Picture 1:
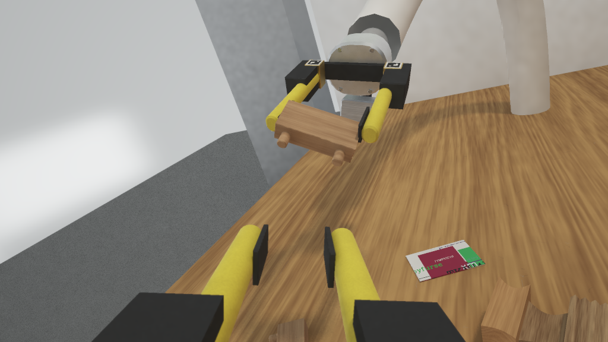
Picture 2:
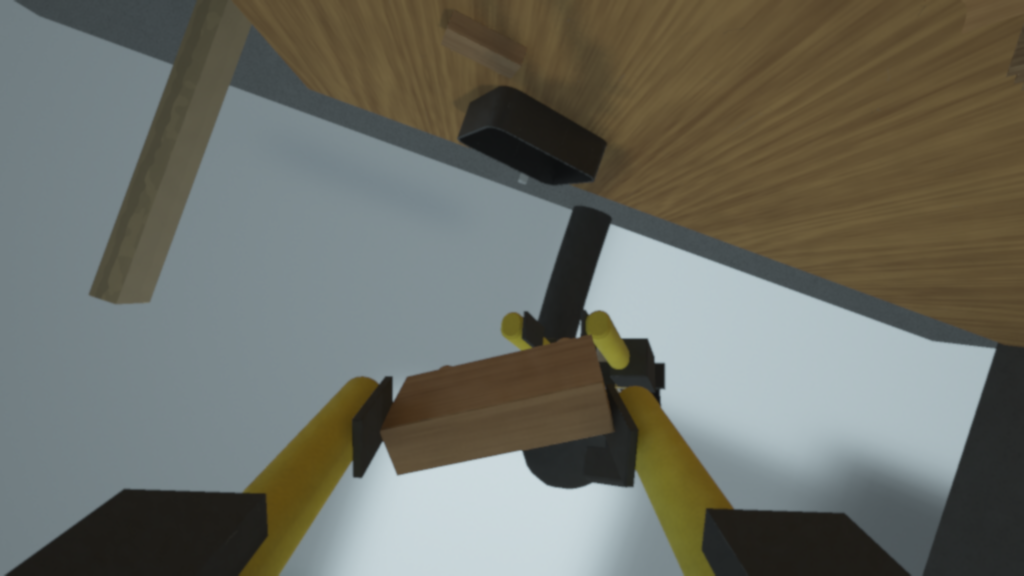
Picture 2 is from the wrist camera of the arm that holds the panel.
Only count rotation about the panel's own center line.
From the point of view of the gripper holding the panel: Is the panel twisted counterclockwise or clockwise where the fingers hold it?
counterclockwise

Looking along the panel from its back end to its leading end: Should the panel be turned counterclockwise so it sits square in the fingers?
no

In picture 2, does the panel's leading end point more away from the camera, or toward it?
away

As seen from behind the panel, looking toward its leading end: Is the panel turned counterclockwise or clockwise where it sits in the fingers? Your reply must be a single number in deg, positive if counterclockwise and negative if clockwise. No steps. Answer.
17.5

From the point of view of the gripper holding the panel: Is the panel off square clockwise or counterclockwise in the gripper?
counterclockwise
